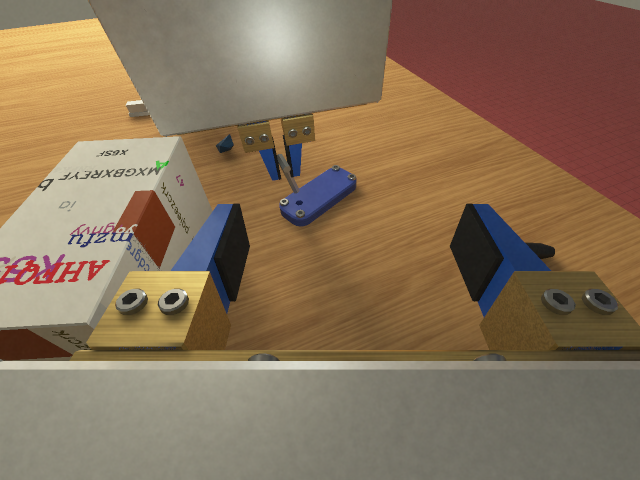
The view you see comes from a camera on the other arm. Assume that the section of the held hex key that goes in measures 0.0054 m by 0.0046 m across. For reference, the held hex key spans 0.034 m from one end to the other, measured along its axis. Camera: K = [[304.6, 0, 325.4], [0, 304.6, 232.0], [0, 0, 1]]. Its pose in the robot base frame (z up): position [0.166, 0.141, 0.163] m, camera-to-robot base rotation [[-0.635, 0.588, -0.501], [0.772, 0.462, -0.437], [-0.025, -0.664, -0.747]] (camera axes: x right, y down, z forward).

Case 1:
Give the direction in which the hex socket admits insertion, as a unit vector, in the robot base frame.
[0.00, 0.00, -1.00]

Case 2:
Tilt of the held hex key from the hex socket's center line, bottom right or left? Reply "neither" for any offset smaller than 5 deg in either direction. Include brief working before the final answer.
Bottom at [296, 191]
30 mm back along its center line: [281, 161]
If it were straight, that would be at [292, 155]
The difference has a component of 10.7 px left
At about 1.55 px/mm, that's 10.7 / 1.55 = 6.9 mm
Its upper end leans asin(6.9 / 30) = 13° that way, so its bottom points right
Answer: right

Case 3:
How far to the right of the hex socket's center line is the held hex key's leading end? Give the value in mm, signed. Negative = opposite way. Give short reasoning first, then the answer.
Bottom at [296, 191], hex socket at [299, 202]
Gap along the axis ≈ 10.4 mm
Pushed straight in, it lands at [297, 201]
Its miss has a component of 1.4 px left
Scale that way ≈ 1.34 px/mm
Offset = 1.4 / 1.34 = 1.0 mm
Answer: -1.0

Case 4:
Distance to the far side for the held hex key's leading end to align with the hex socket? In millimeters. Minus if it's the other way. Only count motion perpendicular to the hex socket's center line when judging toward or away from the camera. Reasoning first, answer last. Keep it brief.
Bottom at [296, 191], hex socket at [299, 202]
Gap along the axis ≈ 10.4 mm
Pushed straight in, it lands at [297, 201]
Its miss has a component of 1.2 px to the far side
Scale that way ≈ 0.9 px/mm
Offset = 1.2 / 0.9 = 1.3 mm
Answer: -1.3

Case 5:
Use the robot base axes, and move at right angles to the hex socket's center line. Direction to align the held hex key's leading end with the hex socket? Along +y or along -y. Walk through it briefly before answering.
Move right ≈ 1.0 mm, along [-0.74, 0.67, 0.00]
Move to the far side ≈ -1.3 mm, along [-0.67, -0.74, 0.00]
y: 1.0 × 0.67 + -1.3 × -0.74 = 1.6 mm
Answer: +y

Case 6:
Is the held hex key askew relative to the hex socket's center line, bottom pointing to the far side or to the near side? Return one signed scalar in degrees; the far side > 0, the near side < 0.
7

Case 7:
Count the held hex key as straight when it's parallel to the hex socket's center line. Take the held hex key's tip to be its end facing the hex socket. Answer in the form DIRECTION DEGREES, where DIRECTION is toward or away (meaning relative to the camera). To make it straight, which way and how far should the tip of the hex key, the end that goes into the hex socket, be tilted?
toward 7

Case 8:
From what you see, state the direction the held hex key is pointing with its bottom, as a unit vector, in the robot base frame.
[-0.25, 0.07, -0.97]

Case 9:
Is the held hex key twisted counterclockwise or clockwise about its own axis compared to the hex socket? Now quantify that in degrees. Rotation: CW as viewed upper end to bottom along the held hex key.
Hard to tell from this view: probably between 33 deg clockwise and 15 deg counterclockwise. I'd look again from closer, or from another side.

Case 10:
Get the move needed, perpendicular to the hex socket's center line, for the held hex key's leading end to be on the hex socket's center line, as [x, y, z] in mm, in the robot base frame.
[0.1, 1.6, 0.0]

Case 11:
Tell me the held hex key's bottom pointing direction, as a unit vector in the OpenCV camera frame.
[0.24, 0.53, 0.82]

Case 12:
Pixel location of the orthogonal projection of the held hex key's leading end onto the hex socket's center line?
[298, 192]

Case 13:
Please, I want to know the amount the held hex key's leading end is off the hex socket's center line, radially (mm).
1.6 mm
